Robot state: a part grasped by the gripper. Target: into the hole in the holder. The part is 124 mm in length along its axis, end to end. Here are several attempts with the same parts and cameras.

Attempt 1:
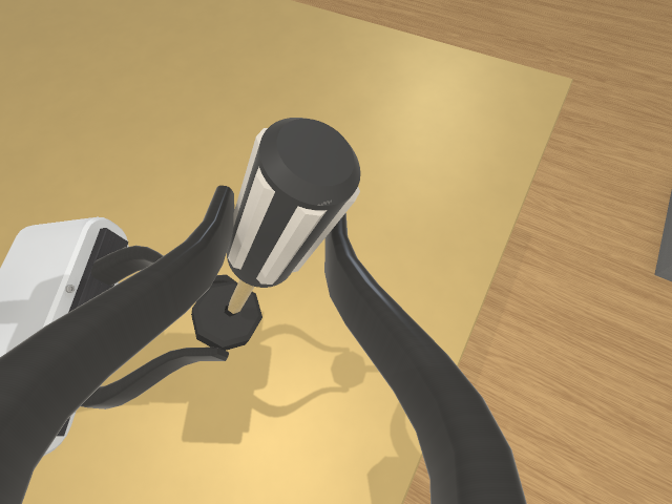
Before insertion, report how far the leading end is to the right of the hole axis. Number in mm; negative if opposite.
1.0
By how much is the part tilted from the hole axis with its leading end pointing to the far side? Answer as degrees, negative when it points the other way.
0
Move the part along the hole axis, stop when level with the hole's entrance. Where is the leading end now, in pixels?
[231, 312]
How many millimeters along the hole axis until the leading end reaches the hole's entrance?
9.3 mm

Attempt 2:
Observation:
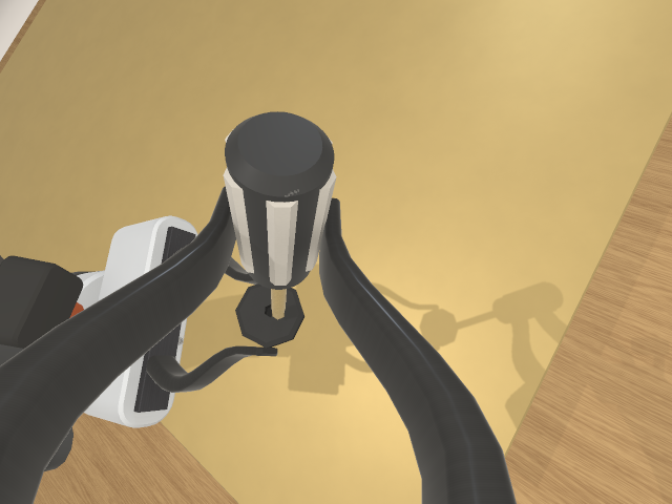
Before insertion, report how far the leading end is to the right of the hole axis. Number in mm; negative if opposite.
4.3
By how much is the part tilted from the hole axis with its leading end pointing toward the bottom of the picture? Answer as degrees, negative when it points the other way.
11
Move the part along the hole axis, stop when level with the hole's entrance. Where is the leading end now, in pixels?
[278, 314]
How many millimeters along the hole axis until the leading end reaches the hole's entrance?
Can't tell exactly when looking along the axis: about 0 to 10 mm. A side view would help.

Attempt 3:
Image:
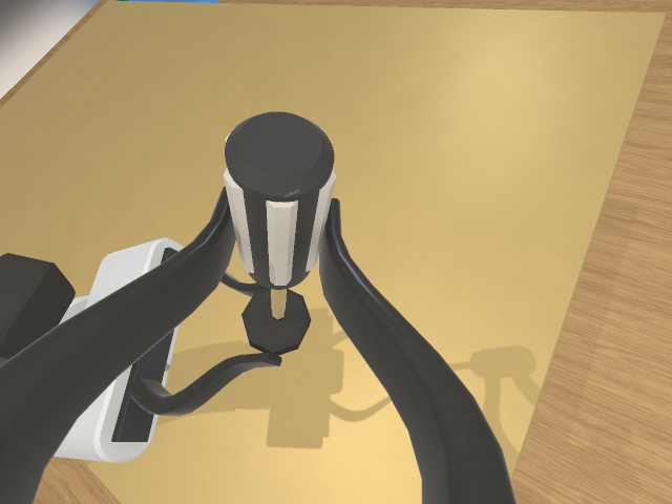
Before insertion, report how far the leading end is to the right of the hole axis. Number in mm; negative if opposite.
0.0
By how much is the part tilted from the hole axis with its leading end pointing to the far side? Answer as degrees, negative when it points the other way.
0
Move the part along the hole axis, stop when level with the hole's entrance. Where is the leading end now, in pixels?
[278, 314]
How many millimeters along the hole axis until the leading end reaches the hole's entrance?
1.9 mm

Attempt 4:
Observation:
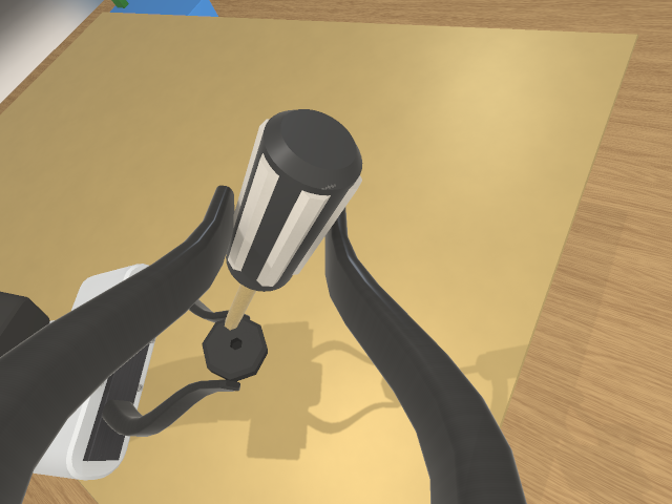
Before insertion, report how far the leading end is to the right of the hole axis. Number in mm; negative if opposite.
0.1
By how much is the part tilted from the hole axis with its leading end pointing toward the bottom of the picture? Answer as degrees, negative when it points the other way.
4
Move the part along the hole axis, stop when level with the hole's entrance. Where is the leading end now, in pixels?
[236, 338]
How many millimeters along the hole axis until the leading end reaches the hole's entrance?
Can't tell exactly when looking along the axis: about 16 to 39 mm. A side view would help.

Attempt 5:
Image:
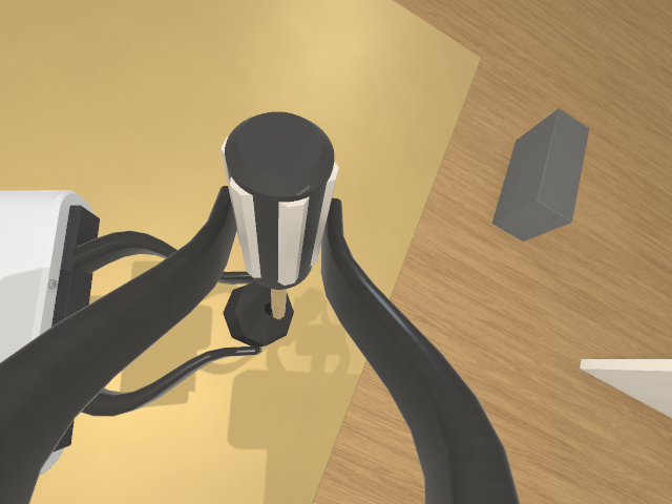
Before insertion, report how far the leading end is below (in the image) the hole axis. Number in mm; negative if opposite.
3.2
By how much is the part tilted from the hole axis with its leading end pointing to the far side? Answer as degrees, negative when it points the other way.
30
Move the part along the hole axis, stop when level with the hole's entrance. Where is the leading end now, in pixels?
[269, 315]
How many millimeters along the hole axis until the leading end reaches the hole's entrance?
8.5 mm

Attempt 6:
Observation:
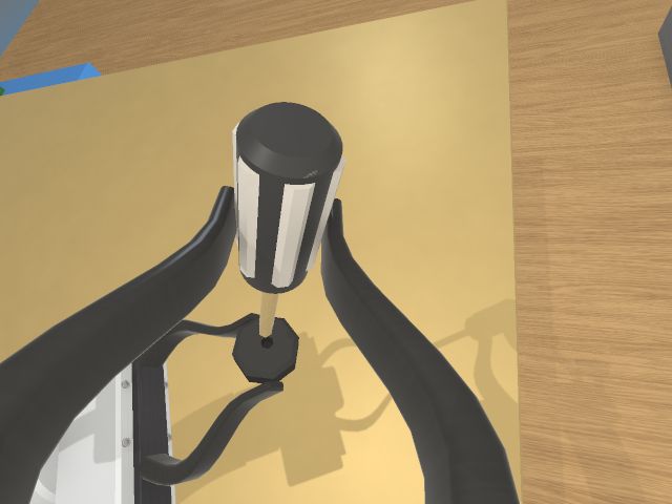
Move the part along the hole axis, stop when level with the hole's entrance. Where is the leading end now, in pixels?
[267, 342]
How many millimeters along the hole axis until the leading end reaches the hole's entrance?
17.0 mm
